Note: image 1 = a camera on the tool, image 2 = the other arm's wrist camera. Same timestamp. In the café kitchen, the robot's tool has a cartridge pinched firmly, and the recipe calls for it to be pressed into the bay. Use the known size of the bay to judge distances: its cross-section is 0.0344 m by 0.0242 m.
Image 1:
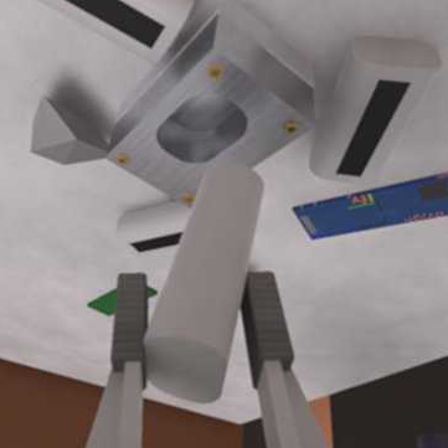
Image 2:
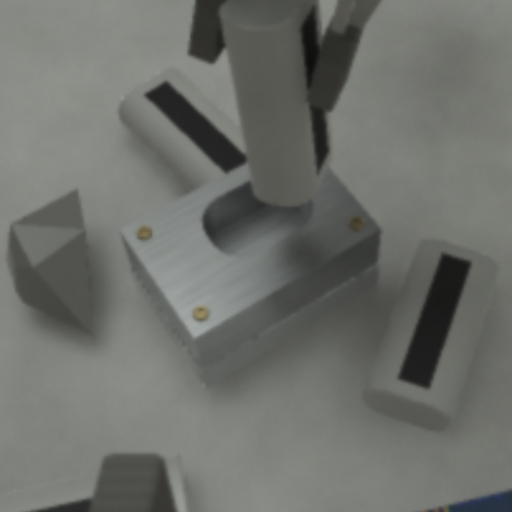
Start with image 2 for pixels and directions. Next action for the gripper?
Tilt the cartridge's rear end 4° right and 10° closer to the camera, pivoting on its leading end. Roll it 37° clockwise, as seen from its rear end. Move the cartridge 11.3 mm left and 5.7 mm farther from the camera. Then push it straight in.
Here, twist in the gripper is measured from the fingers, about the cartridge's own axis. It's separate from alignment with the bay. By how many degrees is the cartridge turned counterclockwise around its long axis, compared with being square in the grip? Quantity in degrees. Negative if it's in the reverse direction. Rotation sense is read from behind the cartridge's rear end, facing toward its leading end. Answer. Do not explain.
-1
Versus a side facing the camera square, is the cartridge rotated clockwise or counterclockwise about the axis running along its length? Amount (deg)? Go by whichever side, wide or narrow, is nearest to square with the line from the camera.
Clockwise, 25°
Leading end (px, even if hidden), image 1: [231, 199]
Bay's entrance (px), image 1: [200, 131]
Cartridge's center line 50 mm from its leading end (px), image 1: [190, 342]
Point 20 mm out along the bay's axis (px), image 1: [193, 173]
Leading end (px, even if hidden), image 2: [294, 171]
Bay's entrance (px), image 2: [257, 213]
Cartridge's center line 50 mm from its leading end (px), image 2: [272, 18]
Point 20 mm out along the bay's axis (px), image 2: [254, 174]
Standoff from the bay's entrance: 28.2 mm
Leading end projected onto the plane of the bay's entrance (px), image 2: [296, 226]
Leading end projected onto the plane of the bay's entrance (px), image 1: [236, 136]
